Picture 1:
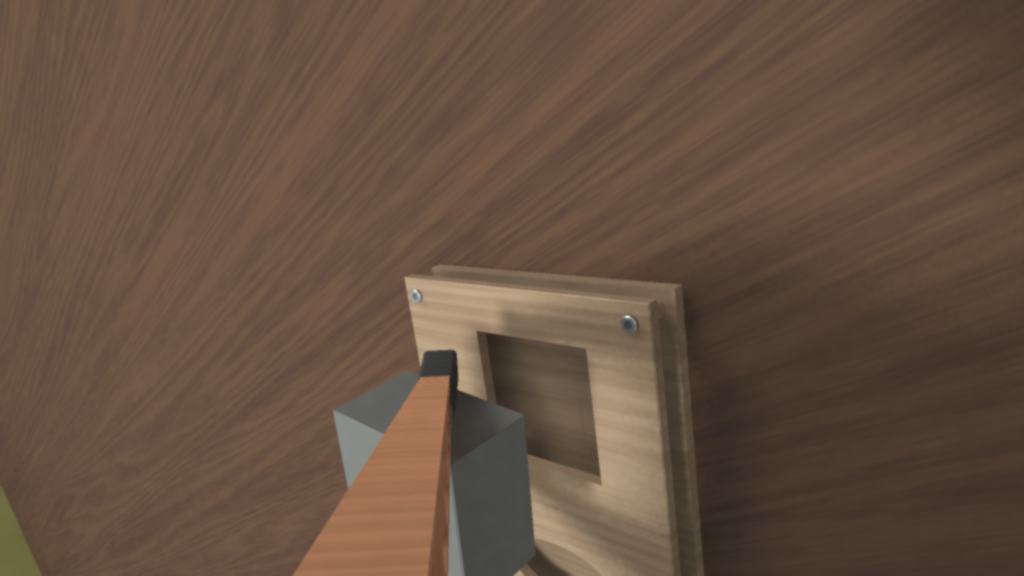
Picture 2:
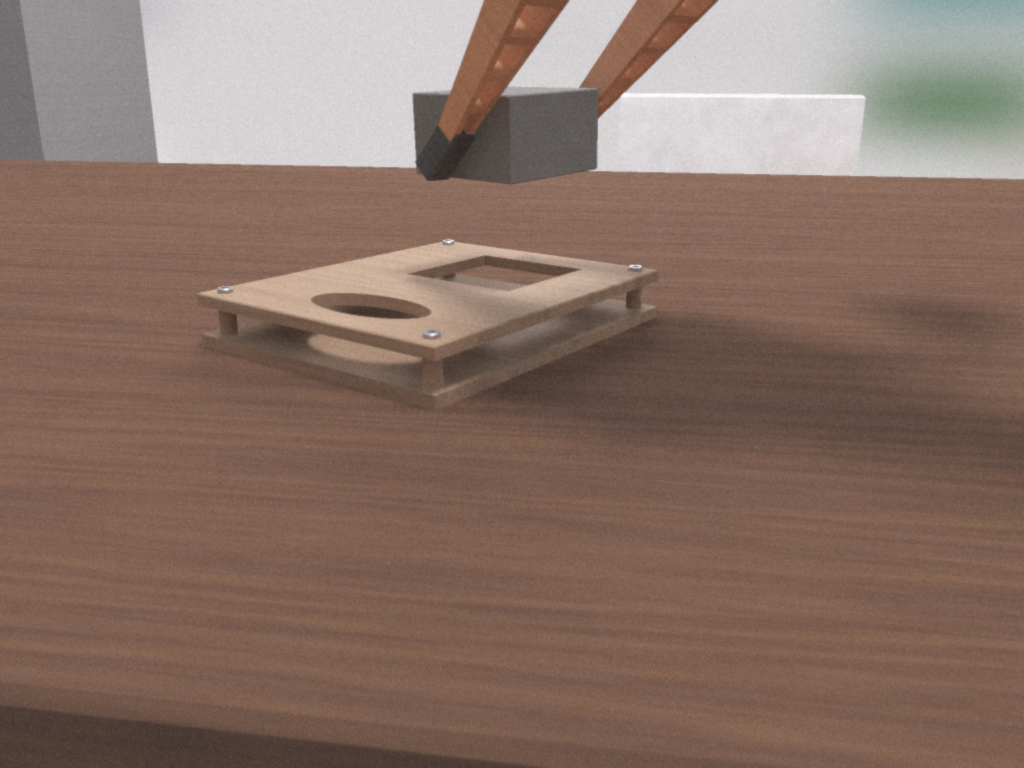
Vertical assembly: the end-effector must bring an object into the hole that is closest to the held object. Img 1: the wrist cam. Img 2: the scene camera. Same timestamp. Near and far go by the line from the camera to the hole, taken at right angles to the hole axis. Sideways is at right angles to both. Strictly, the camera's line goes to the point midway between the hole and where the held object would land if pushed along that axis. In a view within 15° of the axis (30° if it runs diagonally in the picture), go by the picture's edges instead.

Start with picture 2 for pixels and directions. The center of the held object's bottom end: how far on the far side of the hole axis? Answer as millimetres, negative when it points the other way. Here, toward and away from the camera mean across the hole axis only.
-3
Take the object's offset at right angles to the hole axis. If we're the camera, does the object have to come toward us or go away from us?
away from us
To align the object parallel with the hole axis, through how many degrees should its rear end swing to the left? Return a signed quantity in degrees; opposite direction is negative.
-1
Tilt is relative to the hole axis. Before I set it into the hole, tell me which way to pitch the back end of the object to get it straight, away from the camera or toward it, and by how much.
Away from the camera by 2°
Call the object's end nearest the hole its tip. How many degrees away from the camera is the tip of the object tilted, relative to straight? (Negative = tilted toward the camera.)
2°
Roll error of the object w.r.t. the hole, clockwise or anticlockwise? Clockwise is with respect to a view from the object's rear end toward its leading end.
clockwise
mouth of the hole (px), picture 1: (536, 405)
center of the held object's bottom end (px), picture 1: (470, 459)
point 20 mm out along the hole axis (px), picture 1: (488, 435)
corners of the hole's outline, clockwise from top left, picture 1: (476, 330), (586, 348), (601, 485), (495, 451)
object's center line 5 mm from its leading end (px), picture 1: (456, 469)
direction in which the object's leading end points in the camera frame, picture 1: [0.65, -0.32, 0.69]
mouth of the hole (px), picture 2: (495, 271)
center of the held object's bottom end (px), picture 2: (507, 171)
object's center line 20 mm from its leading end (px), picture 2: (505, 102)
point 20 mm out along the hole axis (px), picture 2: (495, 207)
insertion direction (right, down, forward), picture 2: [0.00, 0.95, 0.32]
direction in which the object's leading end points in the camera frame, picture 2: [0.02, 0.94, 0.35]
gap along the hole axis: 31 mm
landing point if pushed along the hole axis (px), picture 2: (507, 273)
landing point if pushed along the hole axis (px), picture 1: (548, 408)
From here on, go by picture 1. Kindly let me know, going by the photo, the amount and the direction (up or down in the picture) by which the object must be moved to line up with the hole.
Up, 3 mm
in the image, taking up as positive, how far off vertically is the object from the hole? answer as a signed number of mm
-3 mm
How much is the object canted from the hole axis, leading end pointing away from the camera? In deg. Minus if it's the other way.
-1
